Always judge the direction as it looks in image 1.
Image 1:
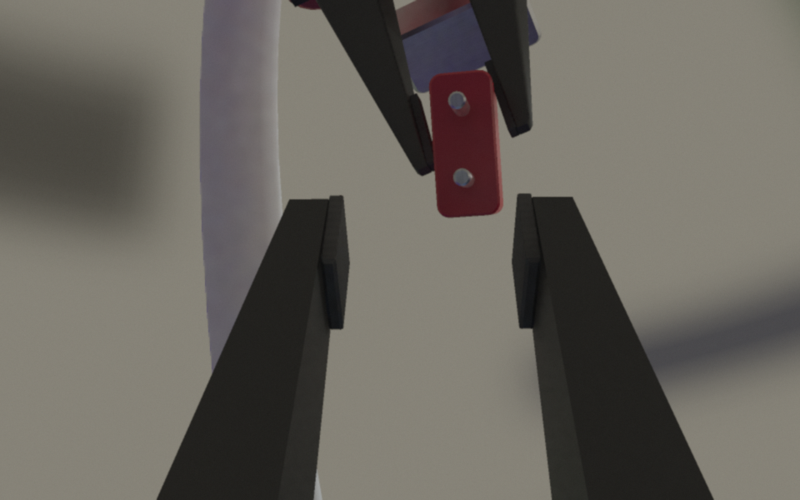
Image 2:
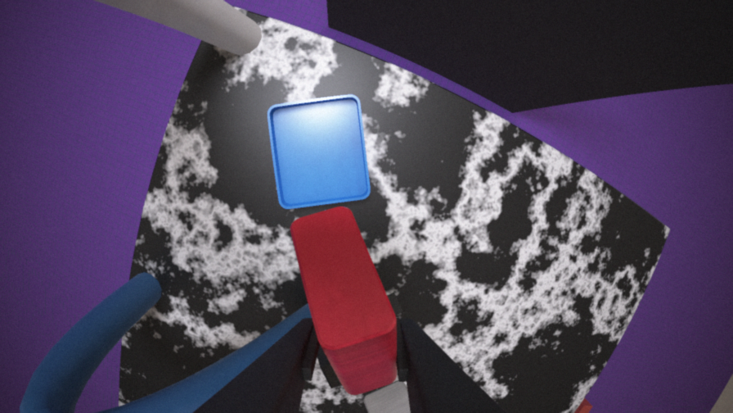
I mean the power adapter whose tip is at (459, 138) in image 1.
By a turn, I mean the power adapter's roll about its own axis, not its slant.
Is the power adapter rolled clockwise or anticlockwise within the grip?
clockwise
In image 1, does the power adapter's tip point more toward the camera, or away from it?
toward
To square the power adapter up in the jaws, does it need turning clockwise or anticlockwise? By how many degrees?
anticlockwise, 18.2 degrees
